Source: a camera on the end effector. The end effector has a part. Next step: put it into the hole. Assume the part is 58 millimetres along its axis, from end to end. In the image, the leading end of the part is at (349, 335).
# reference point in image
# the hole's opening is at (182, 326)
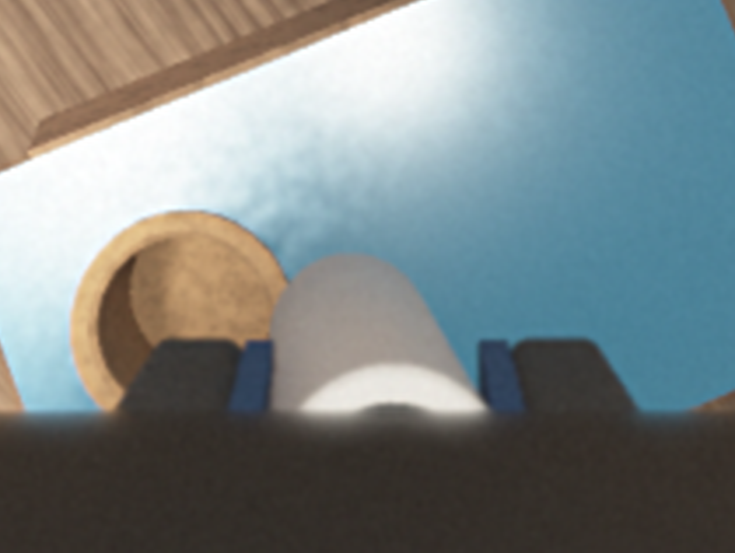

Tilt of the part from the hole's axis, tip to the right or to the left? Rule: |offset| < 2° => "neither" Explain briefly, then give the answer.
Tip at (349, 335)
30 mm back along its center line: (367, 399)
If it were straight, that would be at (344, 399)
The difference has a component of 23.4 px to the right
At about 13.09 px/mm, that's 23.4 / 13.09 = 1.8 mm
Its back end leans asin(1.8 / 30) = 3° that way, so its tip points to the left
=> left

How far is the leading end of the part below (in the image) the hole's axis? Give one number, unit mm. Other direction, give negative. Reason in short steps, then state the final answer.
Tip at (349, 335), hole at (182, 326)
Gap along the axis ≈ 2.8 mm
Pushed straight in, it lands at (350, 330)
Its miss has a component of 3.9 px toward the bottom of the picture
Scale that way ≈ 10.94 px/mm
Offset = 3.9 / 10.94 = 0.4 mm
=> +0.4
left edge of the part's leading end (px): (269, 335)
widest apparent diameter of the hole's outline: 179 px
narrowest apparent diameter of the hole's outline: 172 px
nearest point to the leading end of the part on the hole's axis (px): (178, 331)
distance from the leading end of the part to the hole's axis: 15.8 mm
